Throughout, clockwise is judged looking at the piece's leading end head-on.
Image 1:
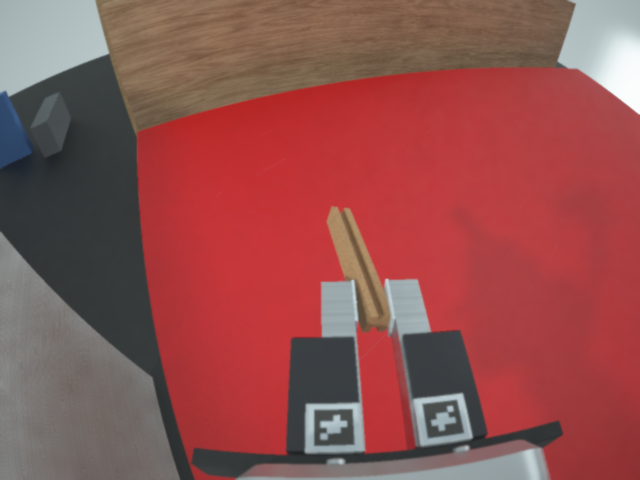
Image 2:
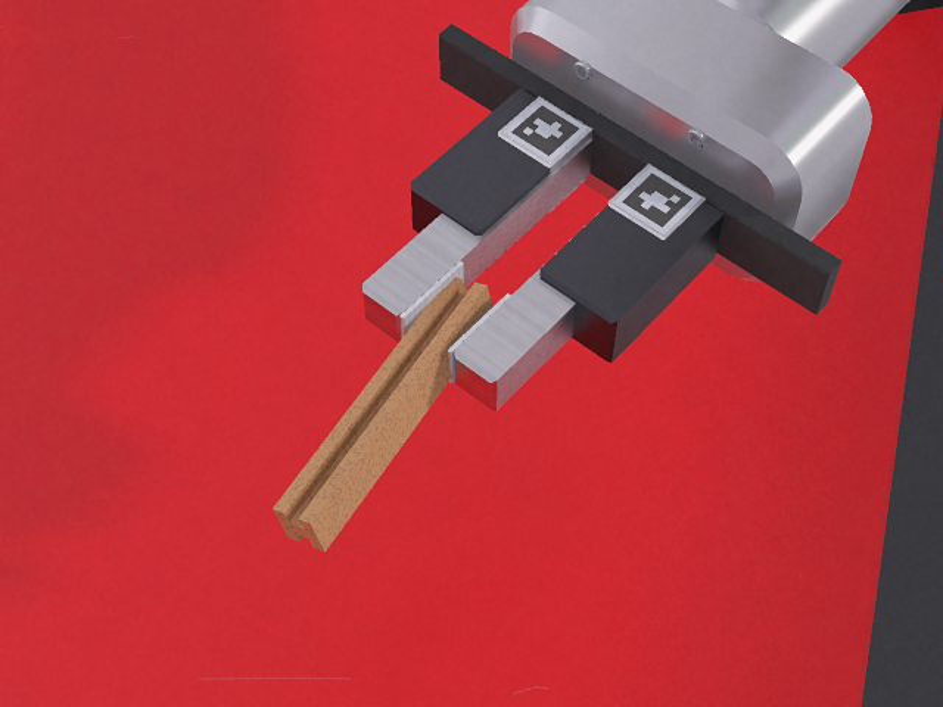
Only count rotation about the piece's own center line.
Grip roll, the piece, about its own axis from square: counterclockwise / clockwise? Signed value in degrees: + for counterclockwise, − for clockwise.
16
